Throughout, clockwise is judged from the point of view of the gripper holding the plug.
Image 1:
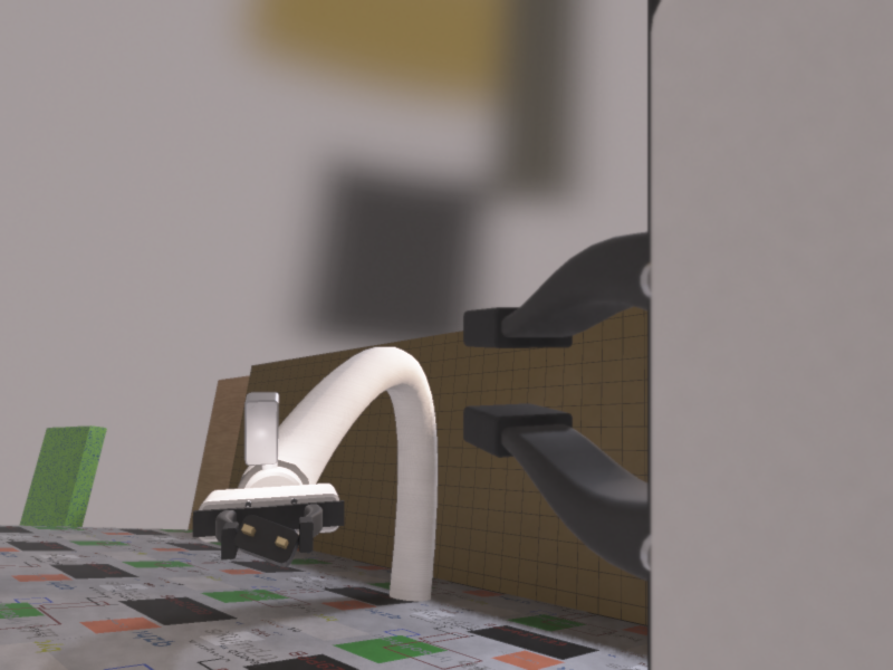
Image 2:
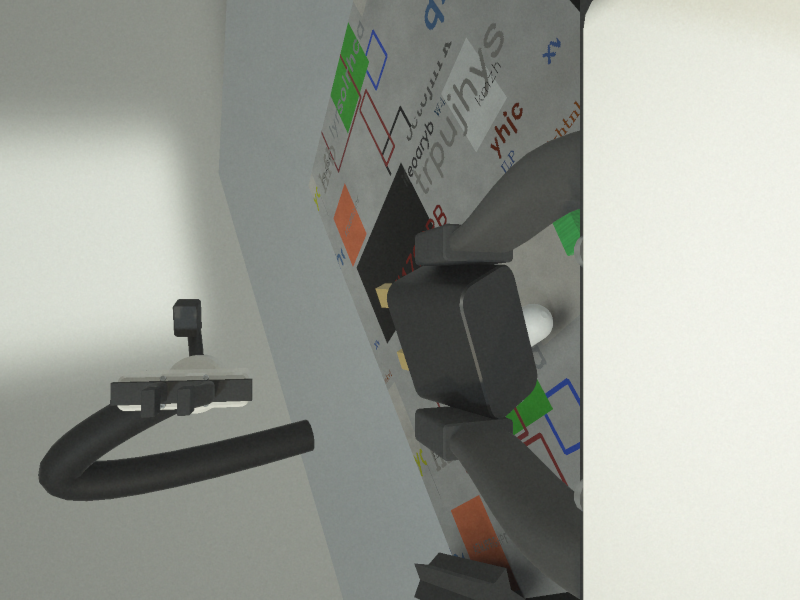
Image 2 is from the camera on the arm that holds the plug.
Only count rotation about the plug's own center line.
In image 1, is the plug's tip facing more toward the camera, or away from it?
toward

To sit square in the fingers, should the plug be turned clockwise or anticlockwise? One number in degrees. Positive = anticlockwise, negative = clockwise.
-25
